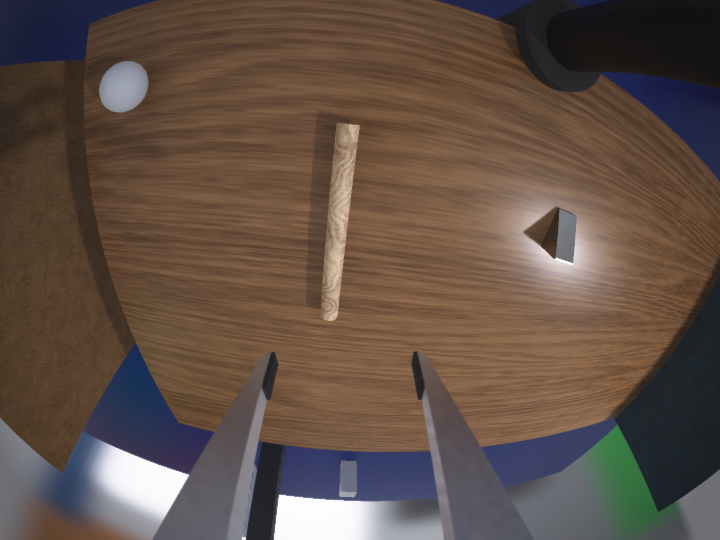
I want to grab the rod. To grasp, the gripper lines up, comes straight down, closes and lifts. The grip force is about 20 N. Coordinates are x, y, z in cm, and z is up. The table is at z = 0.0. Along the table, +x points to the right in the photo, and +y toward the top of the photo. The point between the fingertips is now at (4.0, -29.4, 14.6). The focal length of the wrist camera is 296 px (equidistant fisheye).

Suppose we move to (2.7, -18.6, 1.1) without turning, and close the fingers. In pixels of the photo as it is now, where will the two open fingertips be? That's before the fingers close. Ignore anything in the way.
(285, 112) and (372, 108)

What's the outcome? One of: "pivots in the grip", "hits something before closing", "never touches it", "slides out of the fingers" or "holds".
never touches it

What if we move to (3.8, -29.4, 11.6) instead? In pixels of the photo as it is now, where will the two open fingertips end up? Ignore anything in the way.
(283, 319) and (400, 318)

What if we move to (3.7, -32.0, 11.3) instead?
(288, 347) and (394, 346)
